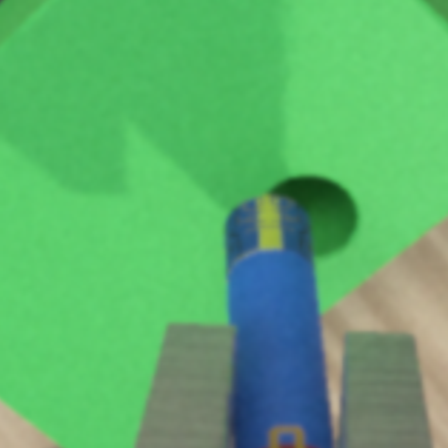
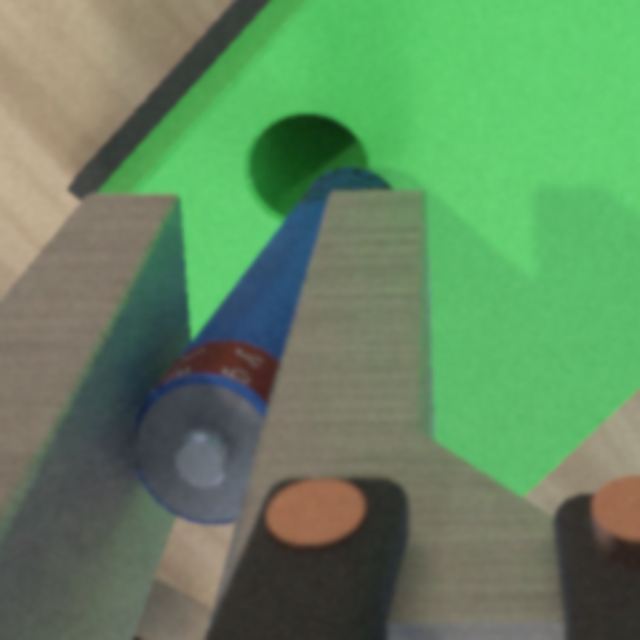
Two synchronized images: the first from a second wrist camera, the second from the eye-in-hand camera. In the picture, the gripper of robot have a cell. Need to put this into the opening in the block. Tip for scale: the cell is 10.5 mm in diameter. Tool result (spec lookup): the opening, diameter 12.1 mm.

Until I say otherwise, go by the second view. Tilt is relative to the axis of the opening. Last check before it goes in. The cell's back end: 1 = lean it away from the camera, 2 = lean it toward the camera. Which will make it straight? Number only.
1

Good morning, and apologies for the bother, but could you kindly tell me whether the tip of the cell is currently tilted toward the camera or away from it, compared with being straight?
Away

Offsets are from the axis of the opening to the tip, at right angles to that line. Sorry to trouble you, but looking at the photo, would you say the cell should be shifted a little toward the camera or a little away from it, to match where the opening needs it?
toward

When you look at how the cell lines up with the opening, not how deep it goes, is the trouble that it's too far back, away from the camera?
Yes

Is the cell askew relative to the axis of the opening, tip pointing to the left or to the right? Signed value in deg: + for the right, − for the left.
8

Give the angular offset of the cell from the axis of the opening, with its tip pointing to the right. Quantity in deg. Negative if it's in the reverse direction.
8

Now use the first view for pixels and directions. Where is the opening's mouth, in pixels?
[309, 219]

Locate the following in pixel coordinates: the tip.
[266, 226]

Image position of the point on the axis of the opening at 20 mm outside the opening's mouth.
[305, 312]

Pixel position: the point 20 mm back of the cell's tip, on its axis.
[276, 345]

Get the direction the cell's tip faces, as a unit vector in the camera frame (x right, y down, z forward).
[-0.07, -0.61, 0.79]

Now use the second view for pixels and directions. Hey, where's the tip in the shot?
[353, 218]

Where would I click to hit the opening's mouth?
[308, 171]

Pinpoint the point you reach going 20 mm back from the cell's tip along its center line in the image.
[300, 302]

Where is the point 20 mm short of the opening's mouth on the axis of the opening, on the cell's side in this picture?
[274, 278]

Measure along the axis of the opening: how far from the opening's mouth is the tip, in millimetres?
5.7 mm

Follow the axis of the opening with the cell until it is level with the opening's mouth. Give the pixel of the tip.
[359, 190]

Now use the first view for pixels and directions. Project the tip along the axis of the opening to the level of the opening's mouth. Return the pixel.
[268, 202]

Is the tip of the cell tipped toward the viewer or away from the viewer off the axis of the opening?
toward

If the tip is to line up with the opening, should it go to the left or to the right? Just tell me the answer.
right

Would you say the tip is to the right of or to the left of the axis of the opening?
left
